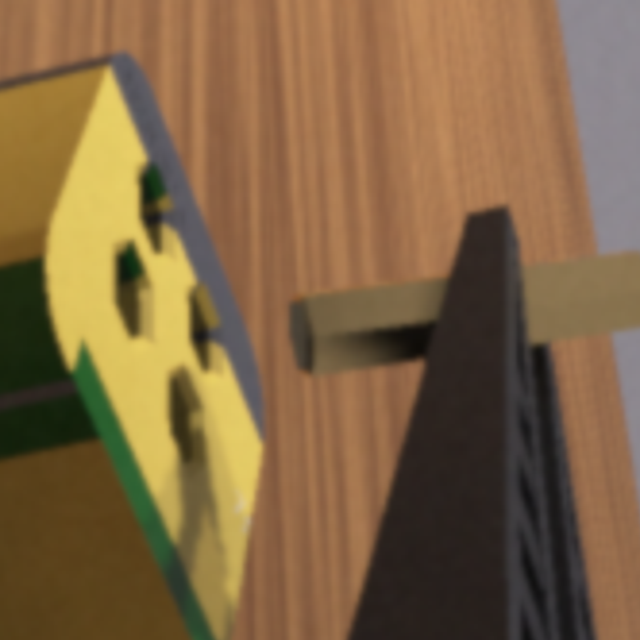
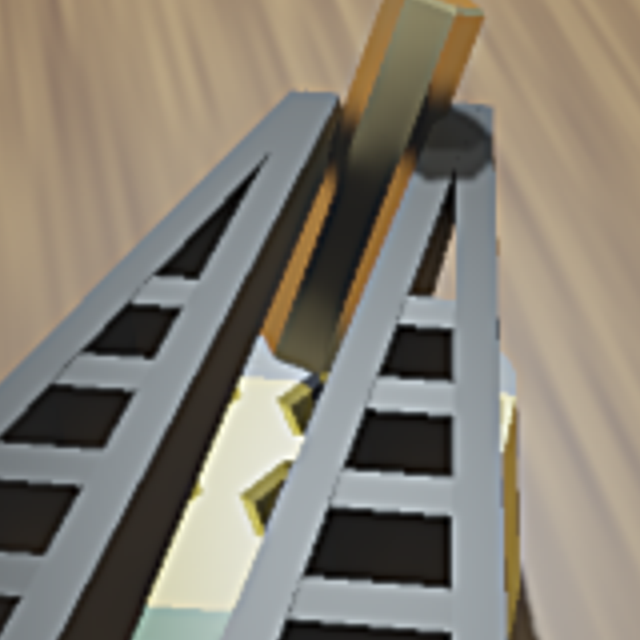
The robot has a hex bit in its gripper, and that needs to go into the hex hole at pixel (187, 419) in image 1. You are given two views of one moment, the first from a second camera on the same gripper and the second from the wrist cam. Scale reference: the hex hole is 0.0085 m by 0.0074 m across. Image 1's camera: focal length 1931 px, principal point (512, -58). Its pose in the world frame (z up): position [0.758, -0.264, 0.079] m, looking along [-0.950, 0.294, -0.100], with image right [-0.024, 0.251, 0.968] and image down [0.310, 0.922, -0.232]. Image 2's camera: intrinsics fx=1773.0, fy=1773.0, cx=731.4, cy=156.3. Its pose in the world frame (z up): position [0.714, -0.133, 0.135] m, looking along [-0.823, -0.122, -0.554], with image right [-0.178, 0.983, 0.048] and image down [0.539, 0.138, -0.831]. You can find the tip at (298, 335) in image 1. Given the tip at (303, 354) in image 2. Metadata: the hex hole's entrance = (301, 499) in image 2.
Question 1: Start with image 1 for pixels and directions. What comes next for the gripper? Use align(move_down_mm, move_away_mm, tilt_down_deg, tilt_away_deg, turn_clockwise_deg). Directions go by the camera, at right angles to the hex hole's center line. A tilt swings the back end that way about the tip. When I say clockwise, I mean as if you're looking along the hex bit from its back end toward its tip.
align(5.0, -5.6, -4, -27, -1)
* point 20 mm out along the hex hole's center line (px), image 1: (408, 371)
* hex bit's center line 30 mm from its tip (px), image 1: (605, 293)
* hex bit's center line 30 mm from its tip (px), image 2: (423, 35)
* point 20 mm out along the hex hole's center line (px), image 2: (279, 315)
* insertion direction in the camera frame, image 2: [-0.05, 0.83, 0.55]
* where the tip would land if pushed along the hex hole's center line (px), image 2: (312, 438)
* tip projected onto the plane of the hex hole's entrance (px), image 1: (195, 358)
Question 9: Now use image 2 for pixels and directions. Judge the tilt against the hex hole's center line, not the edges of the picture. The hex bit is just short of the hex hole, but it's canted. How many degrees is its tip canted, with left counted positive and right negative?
+24°
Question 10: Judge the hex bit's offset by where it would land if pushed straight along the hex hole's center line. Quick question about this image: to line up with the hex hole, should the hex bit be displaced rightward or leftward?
It should be displaced leftward.
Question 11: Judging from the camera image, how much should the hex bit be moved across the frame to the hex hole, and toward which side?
2 mm toward the left
